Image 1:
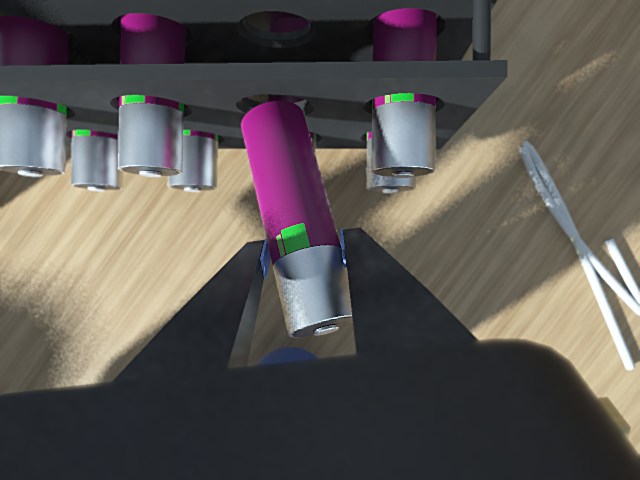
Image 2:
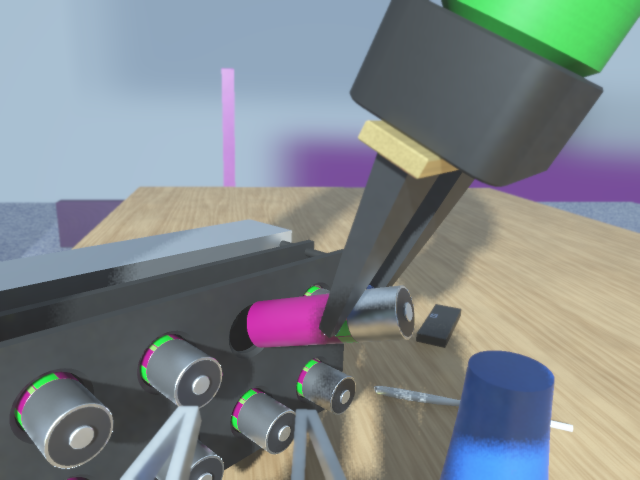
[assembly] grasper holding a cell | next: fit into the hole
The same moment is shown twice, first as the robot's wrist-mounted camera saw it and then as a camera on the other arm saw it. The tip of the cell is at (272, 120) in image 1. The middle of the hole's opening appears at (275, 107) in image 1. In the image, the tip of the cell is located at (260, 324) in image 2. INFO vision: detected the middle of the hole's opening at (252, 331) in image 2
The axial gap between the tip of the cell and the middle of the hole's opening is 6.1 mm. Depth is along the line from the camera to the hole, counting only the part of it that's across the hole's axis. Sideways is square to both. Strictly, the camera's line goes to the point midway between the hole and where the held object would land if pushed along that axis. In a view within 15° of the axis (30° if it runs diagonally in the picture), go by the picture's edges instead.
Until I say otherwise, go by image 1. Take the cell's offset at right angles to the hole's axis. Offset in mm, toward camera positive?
5.4 mm

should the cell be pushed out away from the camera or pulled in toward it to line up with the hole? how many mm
pushed out away from the camera, 5.4 mm

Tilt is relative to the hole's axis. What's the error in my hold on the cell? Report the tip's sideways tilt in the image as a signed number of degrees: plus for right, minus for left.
-13°

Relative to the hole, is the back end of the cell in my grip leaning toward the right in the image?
Yes

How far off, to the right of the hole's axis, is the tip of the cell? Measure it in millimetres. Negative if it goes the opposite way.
-1.0

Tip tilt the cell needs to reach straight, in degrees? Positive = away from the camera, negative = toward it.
-20°

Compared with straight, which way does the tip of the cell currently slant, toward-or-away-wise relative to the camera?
Away from the camera
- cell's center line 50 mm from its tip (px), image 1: (308, 261)
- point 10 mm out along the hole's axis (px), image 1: (275, 136)
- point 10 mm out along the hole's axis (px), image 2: (266, 338)
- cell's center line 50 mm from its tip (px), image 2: (359, 316)
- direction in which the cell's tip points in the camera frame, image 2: [-0.87, 0.15, 0.48]
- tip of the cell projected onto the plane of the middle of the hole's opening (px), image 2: (252, 320)
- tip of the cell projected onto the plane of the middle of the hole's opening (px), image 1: (272, 102)
